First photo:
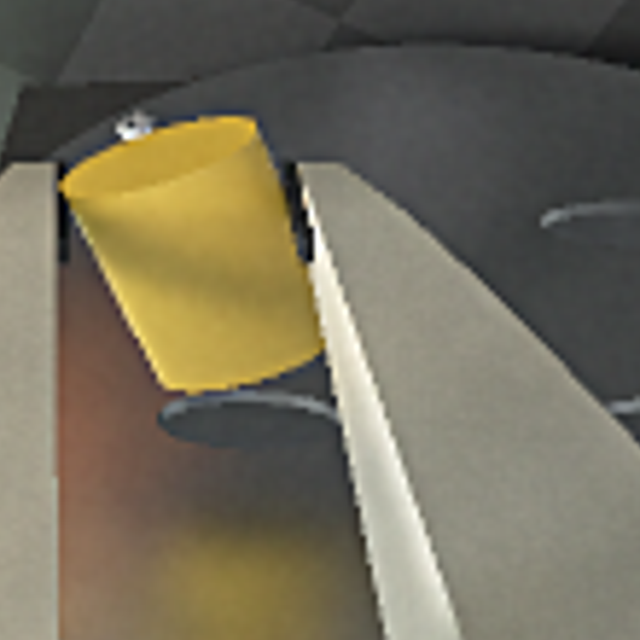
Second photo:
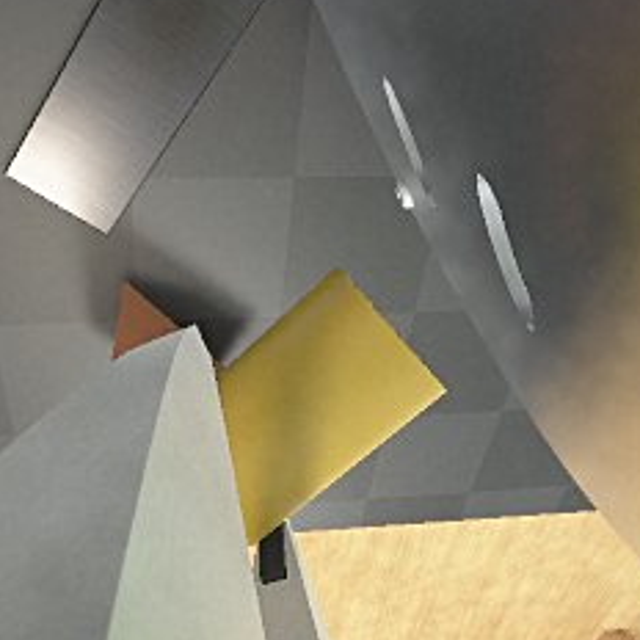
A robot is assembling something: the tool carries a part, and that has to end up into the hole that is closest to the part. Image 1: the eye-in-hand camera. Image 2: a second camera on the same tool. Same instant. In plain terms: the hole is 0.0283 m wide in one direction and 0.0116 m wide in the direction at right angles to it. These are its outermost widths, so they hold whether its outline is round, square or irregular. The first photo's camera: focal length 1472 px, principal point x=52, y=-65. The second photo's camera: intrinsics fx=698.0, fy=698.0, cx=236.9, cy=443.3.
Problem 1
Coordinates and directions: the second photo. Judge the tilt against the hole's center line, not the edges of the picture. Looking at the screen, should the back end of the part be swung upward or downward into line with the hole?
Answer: upward
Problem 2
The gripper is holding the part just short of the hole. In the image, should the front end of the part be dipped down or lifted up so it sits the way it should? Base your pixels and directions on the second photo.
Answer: down
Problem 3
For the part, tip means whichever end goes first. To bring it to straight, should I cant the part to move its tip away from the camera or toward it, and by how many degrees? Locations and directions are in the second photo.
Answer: Tip away from the camera, 2°
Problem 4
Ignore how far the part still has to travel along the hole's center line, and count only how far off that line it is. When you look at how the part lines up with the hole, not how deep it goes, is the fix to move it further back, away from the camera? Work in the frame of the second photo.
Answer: Yes
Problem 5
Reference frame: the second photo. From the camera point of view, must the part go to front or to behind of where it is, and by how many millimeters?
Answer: To behind, 5.2 mm
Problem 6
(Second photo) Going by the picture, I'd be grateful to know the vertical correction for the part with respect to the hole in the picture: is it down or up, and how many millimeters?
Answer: Up, 1.9 mm
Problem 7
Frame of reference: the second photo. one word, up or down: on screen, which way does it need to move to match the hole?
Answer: up
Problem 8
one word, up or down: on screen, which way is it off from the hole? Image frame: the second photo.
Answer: down
